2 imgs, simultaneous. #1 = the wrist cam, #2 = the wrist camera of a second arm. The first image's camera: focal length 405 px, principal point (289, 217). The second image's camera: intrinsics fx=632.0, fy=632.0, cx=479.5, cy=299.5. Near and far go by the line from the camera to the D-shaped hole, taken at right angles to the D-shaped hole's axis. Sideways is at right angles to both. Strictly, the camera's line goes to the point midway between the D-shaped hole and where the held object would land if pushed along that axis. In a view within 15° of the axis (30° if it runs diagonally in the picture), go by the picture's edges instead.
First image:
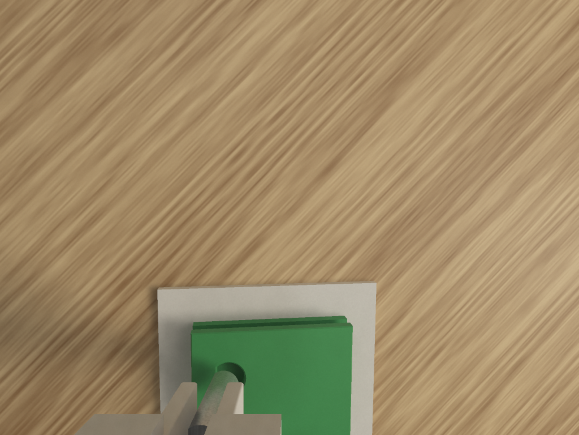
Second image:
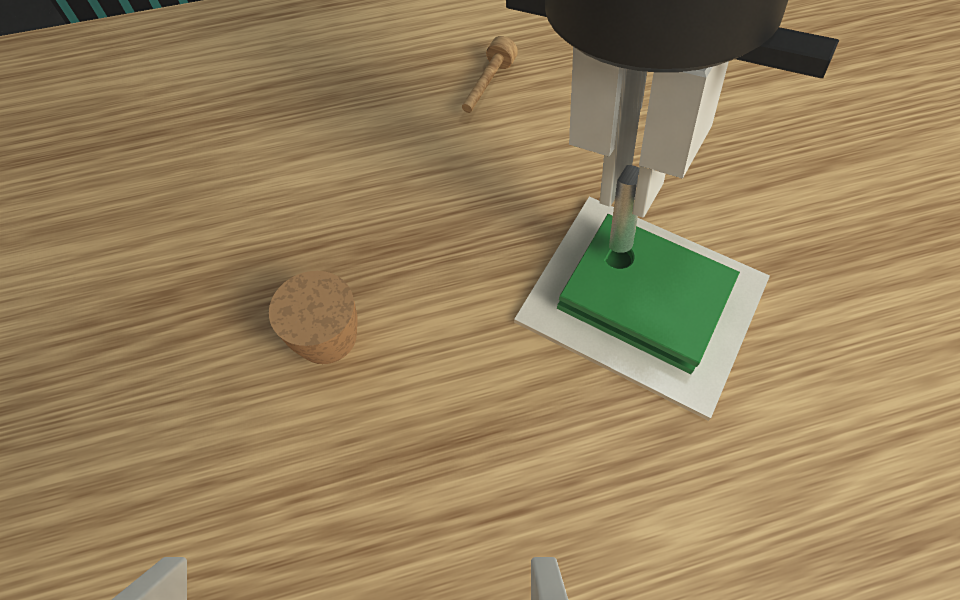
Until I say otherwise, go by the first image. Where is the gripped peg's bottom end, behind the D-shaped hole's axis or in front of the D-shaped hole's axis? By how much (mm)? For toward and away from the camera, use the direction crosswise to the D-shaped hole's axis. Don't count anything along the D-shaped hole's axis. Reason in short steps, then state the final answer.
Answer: The first image: tip at (223, 386), D-shaped hole at (227, 379)
The second image: tip at (619, 242), D-shaped hole at (618, 255)
Let g be the gap along the axis, d the offset away from the first image's camera, and s the offset to the right in the first image
s ≈ -1.4 mm
In the first image it looks 2.1 mm out along the axis: 0.46 g + 0.89 d + 0.01 s = 2.1
In the second image it looks 5.0 mm out along the axis: 0.56 g - 0.82 d - 0.14 s = 5.0
Solving: g = 6.9 mm, d = -1.2 mm
Final answer: In front, 1.2 mm
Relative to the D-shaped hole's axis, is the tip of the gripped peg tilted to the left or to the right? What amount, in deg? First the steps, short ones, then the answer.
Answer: Tip at (223, 386)
10 mm back along its center line: (218, 399)
If it were straight, that would be at (223, 402)
The difference has a component of 4.6 px to the left
At about 3.21 px/mm, that's 4.6 / 3.21 = 1.4 mm
Its back end leans asin(1.4 / 10) = 8° that way, so its tip points to the right
Final answer: Right, 8°
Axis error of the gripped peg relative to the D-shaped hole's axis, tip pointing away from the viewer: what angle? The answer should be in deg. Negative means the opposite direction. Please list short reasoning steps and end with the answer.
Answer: Tip at (223, 386)
10 mm back along its center line: (218, 399)
If it were straight, that would be at (223, 402)
The difference has a component of 2.8 px toward the viewer
At about 3.02 px/mm, that's 2.8 / 3.02 = 0.9 mm
Its back end leans asin(0.9 / 10) = 5° that way, so its tip points away from the viewer
Final answer: 5
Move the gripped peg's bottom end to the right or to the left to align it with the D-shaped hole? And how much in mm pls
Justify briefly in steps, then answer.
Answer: Tip at (223, 386), D-shaped hole at (227, 379)
Gap along the axis ≈ 6.8 mm
Pushed straight in, it lands at (223, 376)
Its miss has a component of 3.9 px to the left
Scale that way ≈ 2.83 px/mm
Offset = 3.9 / 2.83 = 1.4 mm
Final answer: Right, 1.4 mm
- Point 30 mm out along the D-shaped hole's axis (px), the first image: (226, 431)
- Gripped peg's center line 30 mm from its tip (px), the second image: (628, 187)
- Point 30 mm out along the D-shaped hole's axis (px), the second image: (634, 212)
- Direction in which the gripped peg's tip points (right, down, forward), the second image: [0.08, 0.60, 0.80]
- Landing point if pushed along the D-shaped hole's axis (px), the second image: (616, 251)
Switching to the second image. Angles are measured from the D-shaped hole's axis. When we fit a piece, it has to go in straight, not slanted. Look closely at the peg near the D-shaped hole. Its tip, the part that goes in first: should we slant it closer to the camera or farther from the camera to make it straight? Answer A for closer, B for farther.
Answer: B
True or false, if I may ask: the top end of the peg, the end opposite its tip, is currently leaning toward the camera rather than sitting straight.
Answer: False
